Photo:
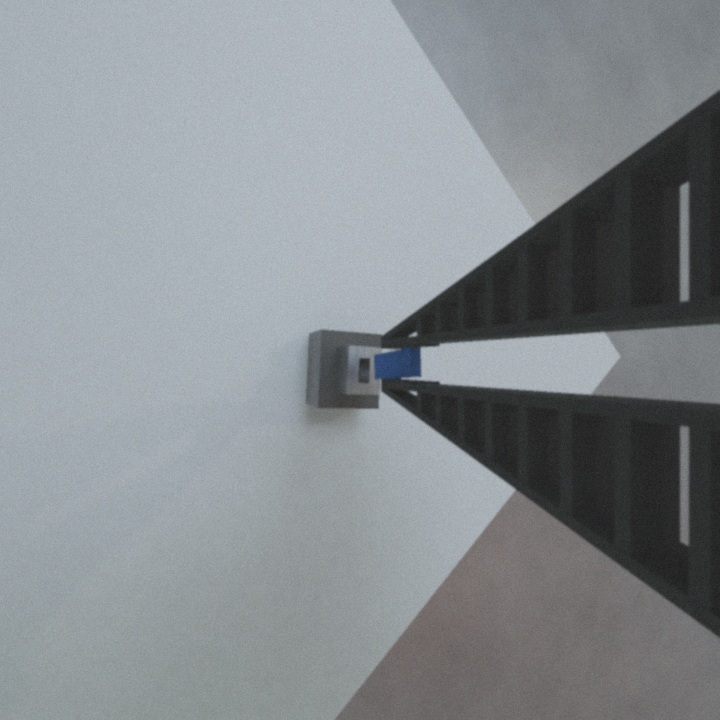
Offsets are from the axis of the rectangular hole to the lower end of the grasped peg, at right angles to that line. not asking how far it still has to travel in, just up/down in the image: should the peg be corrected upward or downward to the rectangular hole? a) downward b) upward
a

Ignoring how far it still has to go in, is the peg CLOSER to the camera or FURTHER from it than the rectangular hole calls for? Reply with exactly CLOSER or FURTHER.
FURTHER

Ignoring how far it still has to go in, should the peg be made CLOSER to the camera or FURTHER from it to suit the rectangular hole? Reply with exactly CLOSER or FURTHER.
CLOSER

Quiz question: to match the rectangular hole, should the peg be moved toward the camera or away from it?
Toward it

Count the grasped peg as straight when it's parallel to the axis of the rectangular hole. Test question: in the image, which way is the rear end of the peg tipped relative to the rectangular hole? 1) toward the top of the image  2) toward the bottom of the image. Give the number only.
1
